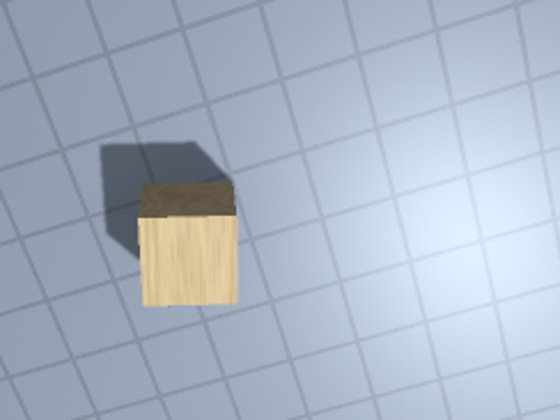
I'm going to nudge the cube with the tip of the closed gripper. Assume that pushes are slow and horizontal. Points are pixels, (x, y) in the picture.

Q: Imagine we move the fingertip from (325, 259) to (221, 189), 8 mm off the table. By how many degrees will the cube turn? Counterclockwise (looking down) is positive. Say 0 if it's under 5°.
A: 24
